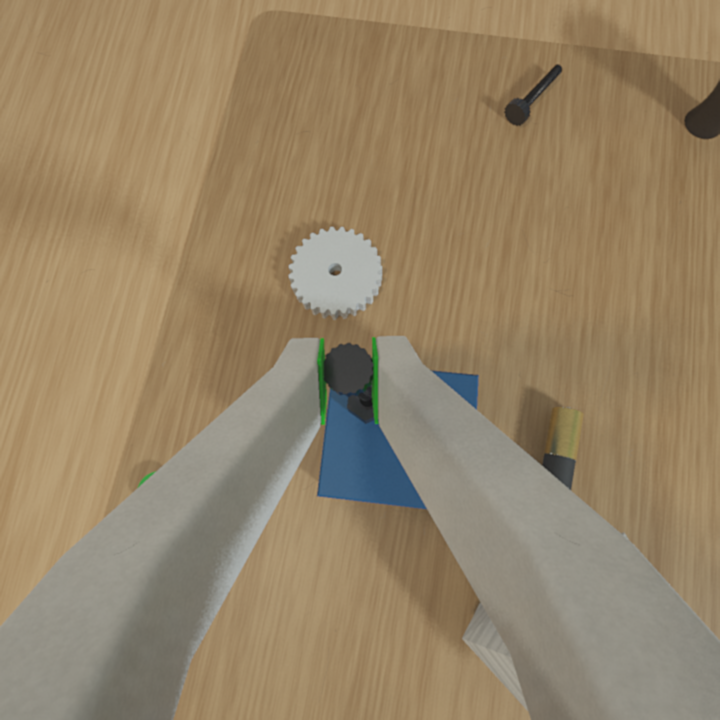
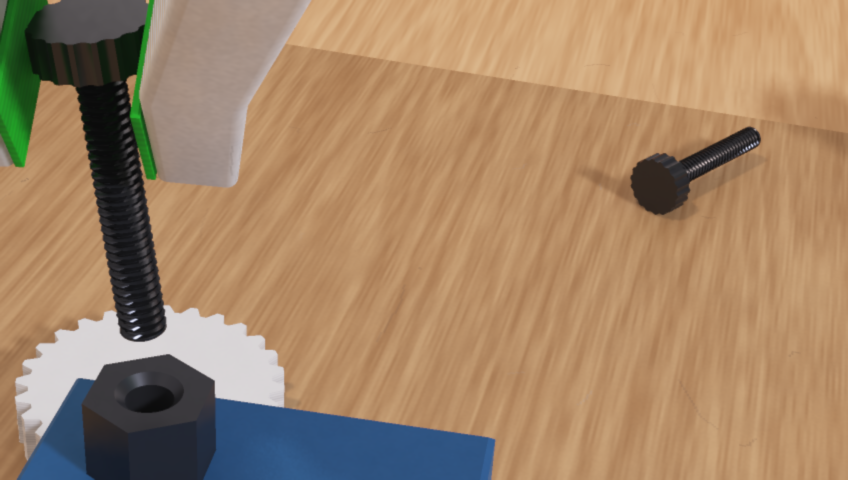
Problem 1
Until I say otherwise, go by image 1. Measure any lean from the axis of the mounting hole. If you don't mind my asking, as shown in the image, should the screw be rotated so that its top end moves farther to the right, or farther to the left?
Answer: Its top end should move 6° farther to the right.

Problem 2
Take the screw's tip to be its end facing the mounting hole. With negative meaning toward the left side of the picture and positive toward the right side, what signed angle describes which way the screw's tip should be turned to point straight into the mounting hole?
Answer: -6°

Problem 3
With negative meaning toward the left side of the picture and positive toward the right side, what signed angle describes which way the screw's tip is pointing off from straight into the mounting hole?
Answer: +6°
